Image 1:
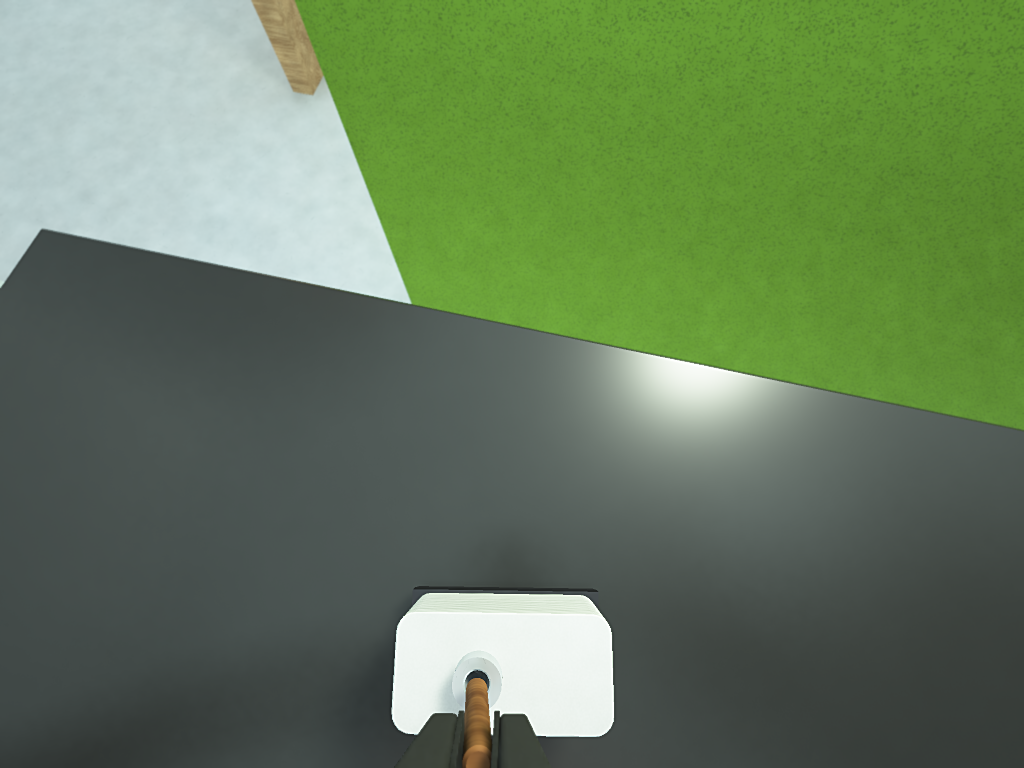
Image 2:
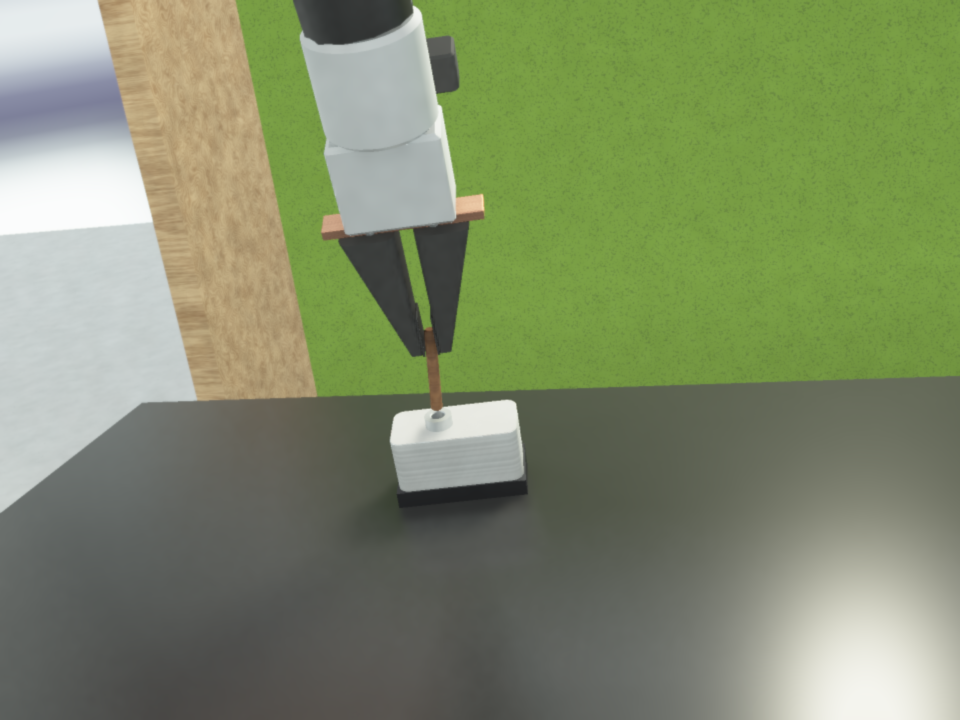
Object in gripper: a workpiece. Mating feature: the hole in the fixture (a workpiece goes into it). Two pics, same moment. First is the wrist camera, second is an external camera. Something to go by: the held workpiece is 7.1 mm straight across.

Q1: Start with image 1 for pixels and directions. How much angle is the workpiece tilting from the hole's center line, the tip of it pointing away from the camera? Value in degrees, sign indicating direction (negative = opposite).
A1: +5
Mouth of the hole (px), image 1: (476, 684)
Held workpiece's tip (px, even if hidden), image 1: (476, 689)
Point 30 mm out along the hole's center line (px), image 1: (469, 726)
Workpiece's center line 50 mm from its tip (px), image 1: (477, 758)
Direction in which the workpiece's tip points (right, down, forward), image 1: [-0.08, 0.29, 0.96]
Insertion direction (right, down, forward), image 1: [0.00, 0.22, 0.98]
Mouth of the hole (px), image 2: (437, 414)
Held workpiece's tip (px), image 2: (436, 409)
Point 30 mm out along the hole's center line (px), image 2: (429, 372)
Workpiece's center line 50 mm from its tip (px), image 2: (430, 333)
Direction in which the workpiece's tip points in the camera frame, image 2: [0.06, 0.91, 0.41]
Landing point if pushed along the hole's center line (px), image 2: (438, 414)
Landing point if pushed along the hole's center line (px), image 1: (477, 684)
